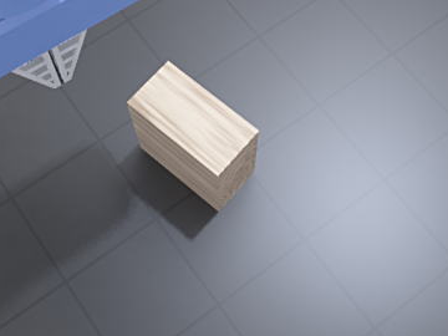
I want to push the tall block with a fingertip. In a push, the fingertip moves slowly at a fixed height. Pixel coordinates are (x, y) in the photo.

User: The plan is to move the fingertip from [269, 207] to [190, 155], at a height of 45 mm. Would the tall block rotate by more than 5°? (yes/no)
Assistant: yes
